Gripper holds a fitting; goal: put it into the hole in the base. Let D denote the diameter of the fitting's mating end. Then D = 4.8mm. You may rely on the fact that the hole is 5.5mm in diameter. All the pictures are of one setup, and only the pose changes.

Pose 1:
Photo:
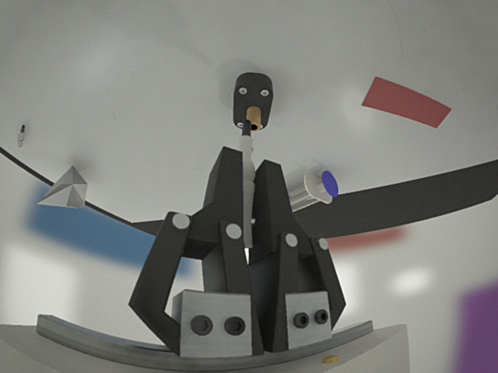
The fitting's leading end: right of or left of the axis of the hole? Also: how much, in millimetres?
4 mm left
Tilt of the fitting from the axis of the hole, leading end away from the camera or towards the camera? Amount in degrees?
0°
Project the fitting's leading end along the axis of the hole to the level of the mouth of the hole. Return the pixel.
x=247, y=119

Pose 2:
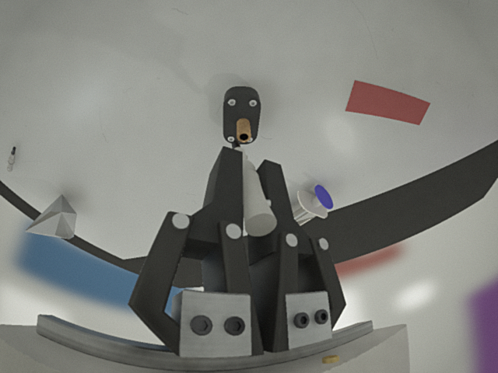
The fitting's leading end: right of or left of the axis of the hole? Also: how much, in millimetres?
5 mm left
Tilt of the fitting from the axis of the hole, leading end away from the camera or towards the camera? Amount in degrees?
15° away
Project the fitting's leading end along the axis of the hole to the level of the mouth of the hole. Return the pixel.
x=235, y=141

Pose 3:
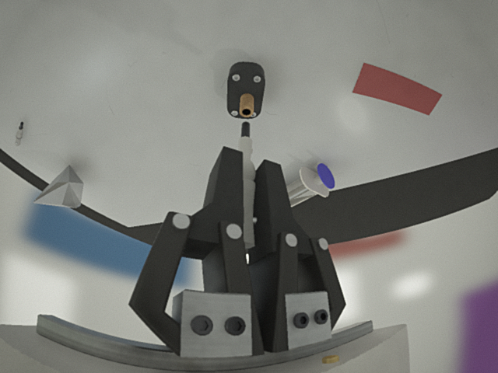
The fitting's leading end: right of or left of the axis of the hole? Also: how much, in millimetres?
0 mm
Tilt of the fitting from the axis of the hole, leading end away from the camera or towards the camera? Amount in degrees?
0°
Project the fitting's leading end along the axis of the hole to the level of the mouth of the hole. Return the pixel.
x=246, y=112

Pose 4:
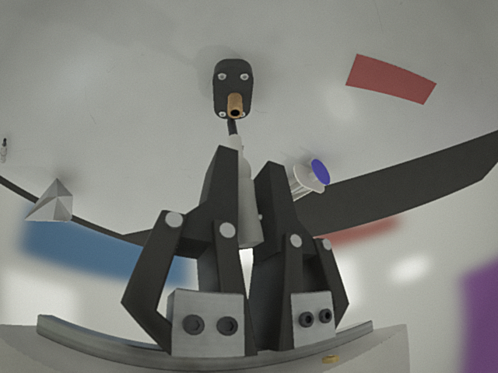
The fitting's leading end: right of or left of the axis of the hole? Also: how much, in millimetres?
2 mm left
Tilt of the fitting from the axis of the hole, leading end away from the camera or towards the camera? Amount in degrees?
2° towards
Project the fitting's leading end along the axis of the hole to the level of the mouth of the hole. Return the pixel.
x=231, y=116

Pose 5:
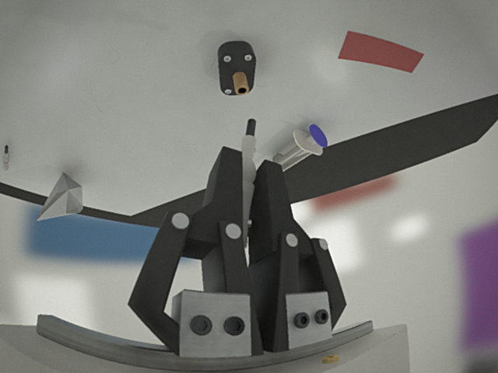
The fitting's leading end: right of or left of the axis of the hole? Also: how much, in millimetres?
2 mm right
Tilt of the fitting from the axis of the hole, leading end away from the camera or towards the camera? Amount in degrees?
8° away
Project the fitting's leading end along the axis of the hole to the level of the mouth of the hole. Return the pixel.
x=245, y=91

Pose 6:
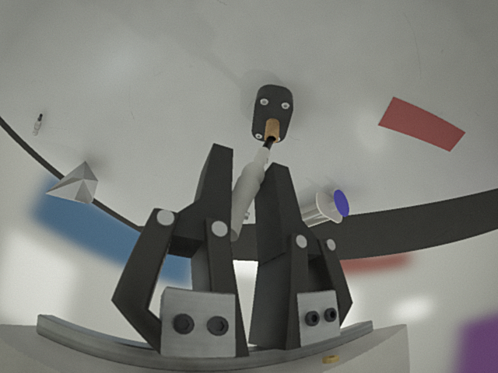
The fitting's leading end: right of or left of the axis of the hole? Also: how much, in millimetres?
1 mm left
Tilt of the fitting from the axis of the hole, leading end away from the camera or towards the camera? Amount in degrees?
13° away
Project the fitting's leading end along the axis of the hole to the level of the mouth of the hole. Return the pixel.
x=269, y=140

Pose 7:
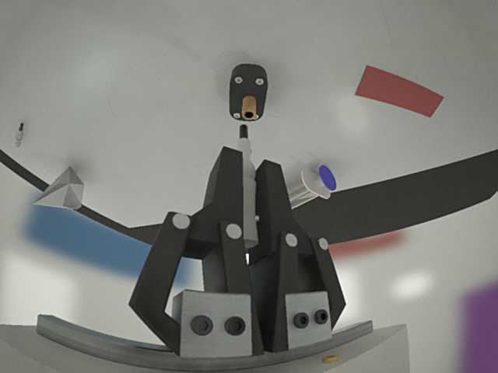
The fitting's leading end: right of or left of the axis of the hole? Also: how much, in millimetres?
3 mm left
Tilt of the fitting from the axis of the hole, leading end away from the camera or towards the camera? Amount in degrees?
4° away
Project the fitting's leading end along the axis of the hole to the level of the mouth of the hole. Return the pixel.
x=244, y=116

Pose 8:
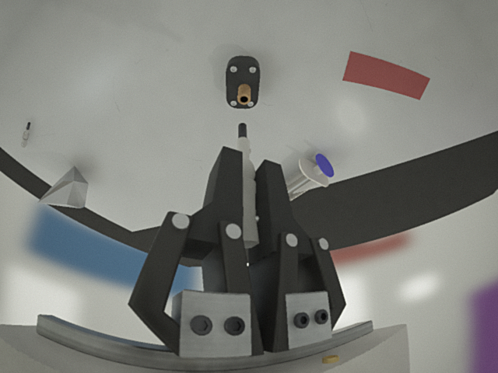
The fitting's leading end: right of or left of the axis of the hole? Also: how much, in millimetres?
0 mm
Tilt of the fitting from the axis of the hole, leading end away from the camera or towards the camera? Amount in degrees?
1° towards
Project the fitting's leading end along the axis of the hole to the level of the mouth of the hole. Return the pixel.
x=243, y=101
